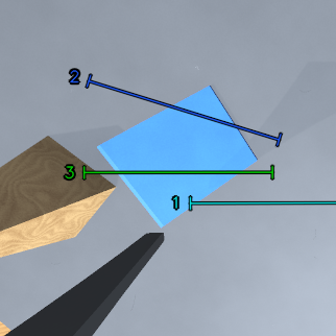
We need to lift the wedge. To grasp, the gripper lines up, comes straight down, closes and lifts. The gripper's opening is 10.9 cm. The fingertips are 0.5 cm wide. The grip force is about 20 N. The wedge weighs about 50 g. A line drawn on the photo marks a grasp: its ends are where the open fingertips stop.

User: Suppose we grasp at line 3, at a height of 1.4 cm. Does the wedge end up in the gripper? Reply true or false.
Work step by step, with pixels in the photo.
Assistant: Open fingertips: (84, 172) and (272, 172)
Way in: clear.
The fingers overlap it by 1.9 cm from their tips.
They meet a corner or a slope.
That's too steep for friction to hold.
Answer: false
